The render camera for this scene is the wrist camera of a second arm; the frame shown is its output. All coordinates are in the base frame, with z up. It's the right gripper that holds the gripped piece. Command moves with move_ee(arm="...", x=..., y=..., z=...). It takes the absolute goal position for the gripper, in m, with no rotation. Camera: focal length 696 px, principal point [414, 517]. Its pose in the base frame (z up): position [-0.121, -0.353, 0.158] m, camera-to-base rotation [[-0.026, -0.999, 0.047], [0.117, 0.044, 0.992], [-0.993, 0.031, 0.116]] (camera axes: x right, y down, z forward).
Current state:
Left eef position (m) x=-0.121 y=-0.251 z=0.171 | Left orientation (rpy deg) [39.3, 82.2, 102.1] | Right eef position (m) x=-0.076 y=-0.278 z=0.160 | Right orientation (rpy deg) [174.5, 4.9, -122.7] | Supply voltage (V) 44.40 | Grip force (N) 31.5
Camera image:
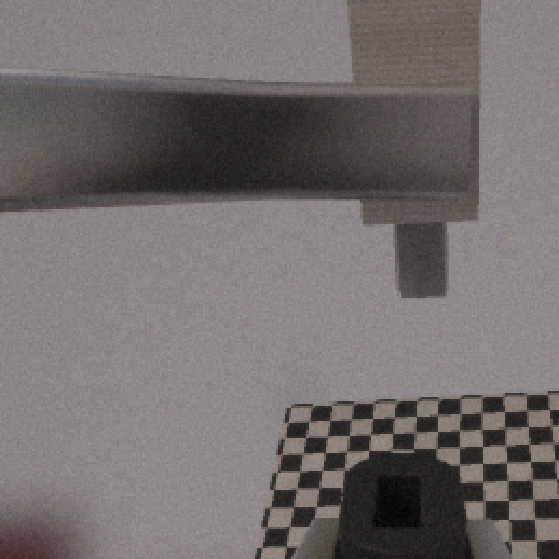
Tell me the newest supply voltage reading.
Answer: 44.40 V

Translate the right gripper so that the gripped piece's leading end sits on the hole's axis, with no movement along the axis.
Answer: move_ee(arm="right", x=-0.076, y=-0.279, z=0.163)
